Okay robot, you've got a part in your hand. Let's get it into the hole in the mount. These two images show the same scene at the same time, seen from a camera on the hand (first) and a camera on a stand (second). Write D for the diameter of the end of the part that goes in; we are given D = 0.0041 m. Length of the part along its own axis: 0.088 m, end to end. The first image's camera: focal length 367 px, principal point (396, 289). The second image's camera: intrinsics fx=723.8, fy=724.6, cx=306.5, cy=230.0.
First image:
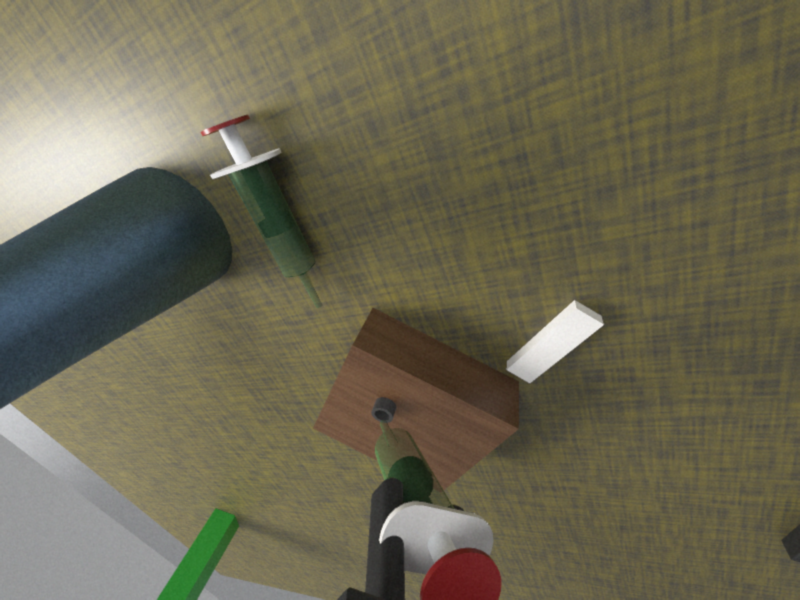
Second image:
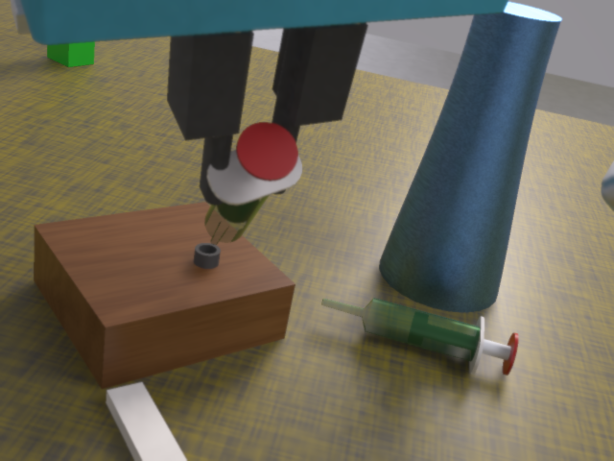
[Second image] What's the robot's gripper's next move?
Swing the part's rear end 8° to the left and 41° further from the camera, pivoting on its leading end. Move the part 2 mm to the left and 5 mm further from the camera. Then push it straight in.
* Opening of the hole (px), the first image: (381, 415)
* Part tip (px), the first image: (383, 423)
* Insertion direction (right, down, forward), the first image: [0.27, -0.55, 0.79]
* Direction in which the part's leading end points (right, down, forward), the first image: [-0.24, -0.08, 0.97]
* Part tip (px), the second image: (214, 241)
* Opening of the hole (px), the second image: (207, 249)
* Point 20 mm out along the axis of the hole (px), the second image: (213, 206)
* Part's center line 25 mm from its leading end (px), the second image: (226, 220)
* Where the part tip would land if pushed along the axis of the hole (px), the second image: (212, 256)
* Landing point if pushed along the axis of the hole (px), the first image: (387, 410)
